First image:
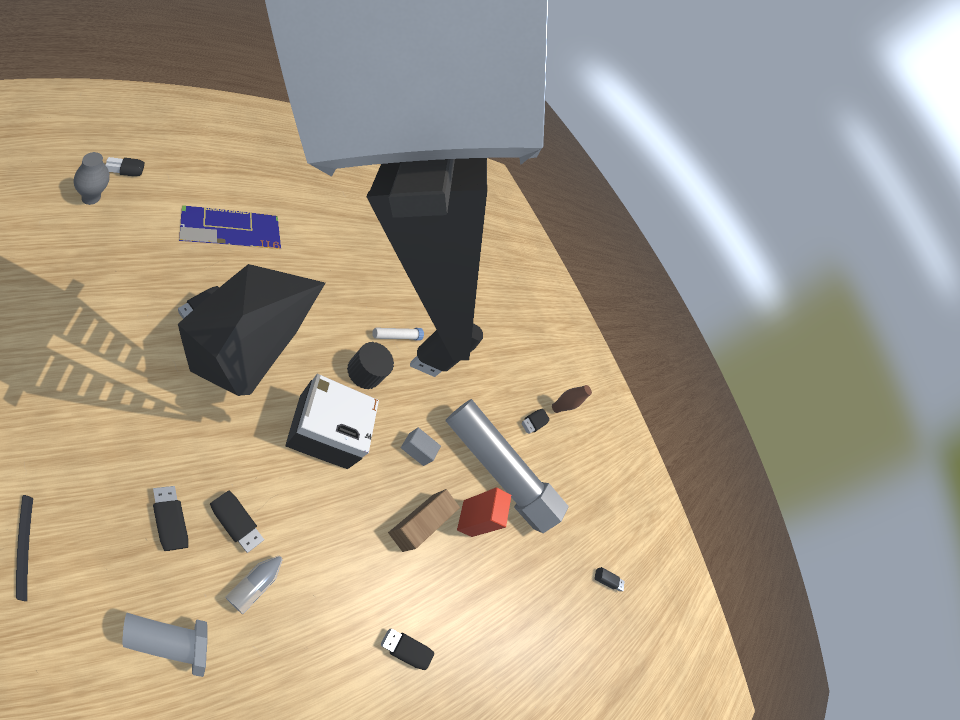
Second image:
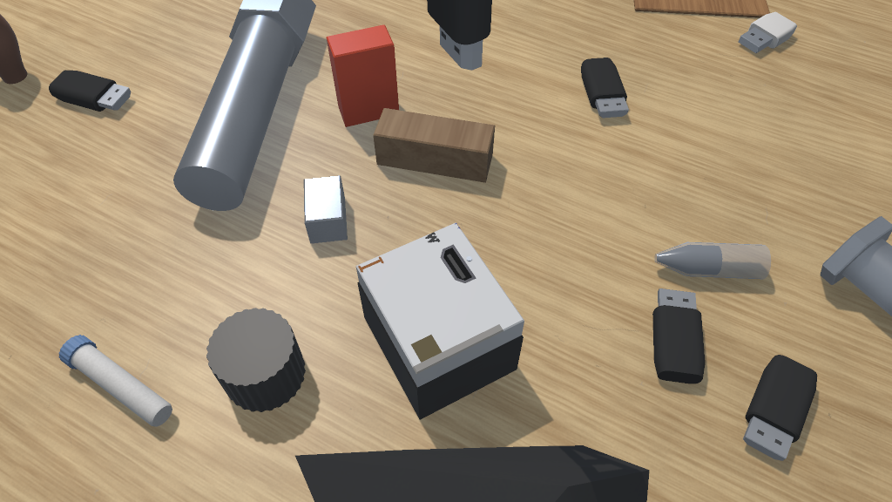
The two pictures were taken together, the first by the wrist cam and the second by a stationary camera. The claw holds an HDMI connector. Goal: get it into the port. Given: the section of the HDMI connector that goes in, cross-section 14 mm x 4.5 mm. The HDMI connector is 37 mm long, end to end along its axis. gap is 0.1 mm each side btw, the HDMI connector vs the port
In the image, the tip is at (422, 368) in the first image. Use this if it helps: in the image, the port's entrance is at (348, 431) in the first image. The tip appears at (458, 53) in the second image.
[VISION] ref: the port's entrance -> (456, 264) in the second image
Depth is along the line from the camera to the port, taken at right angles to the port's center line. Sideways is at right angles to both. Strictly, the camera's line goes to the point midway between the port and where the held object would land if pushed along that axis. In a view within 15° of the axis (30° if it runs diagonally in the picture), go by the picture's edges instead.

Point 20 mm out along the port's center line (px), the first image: (360, 419)
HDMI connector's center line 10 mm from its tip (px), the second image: (458, 18)
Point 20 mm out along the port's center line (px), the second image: (456, 230)
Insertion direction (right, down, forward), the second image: [0.00, 0.57, 0.82]
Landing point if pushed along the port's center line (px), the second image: (454, 262)
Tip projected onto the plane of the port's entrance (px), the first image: (349, 431)
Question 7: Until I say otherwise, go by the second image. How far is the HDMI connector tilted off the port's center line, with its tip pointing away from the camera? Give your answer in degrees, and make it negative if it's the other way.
0
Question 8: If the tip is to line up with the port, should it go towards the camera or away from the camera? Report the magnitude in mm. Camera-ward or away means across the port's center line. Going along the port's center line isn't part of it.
Towards, 1.0 mm
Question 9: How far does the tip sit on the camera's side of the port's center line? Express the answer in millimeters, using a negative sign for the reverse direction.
-1.0
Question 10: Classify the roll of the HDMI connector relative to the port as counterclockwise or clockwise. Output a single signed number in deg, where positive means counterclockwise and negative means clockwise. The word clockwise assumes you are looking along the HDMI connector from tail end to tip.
2
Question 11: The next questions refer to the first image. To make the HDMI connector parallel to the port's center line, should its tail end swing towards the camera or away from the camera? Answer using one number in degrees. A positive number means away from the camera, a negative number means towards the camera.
-1
